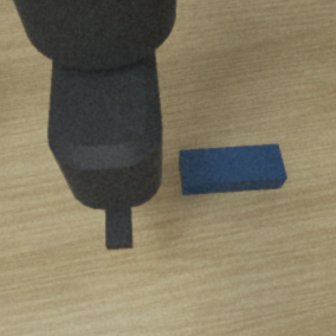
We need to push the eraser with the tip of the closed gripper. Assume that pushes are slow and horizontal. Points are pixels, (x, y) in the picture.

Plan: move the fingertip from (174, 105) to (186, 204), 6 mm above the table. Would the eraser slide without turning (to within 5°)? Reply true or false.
false
